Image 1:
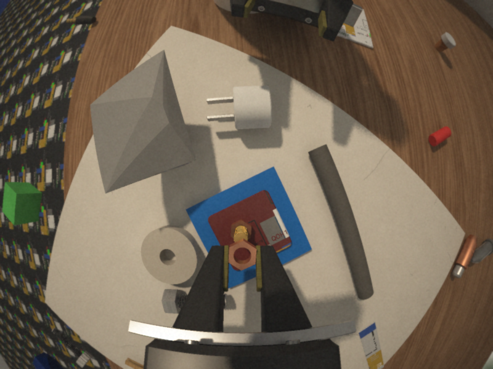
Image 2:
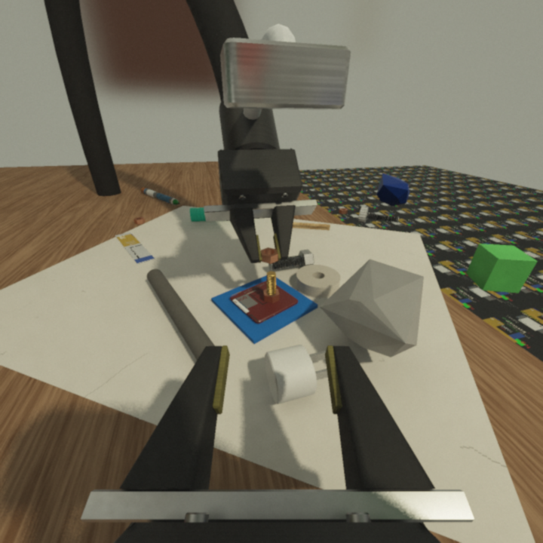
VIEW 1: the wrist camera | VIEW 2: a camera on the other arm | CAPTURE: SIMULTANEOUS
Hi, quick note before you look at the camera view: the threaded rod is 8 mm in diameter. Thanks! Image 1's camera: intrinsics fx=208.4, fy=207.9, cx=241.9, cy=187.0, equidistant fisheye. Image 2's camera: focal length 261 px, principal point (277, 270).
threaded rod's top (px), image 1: (240, 238)
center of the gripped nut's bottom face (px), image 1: (242, 252)
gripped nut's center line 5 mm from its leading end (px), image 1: (242, 255)
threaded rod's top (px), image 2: (271, 273)
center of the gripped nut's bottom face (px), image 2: (269, 259)
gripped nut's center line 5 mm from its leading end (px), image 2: (269, 253)
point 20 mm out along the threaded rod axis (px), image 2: (271, 251)
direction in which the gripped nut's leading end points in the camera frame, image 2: [-0.03, 0.82, 0.57]
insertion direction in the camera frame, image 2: [-0.01, 0.86, 0.51]
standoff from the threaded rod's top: 11 mm
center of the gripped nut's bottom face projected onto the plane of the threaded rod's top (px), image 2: (269, 270)
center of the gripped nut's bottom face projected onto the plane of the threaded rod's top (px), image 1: (242, 246)
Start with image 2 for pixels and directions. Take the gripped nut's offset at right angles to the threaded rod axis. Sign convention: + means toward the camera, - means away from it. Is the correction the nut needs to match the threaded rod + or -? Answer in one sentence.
The correction is +.
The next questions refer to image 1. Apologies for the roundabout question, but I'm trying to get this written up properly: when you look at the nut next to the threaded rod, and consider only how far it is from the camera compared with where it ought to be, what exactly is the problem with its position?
It's too far from the camera
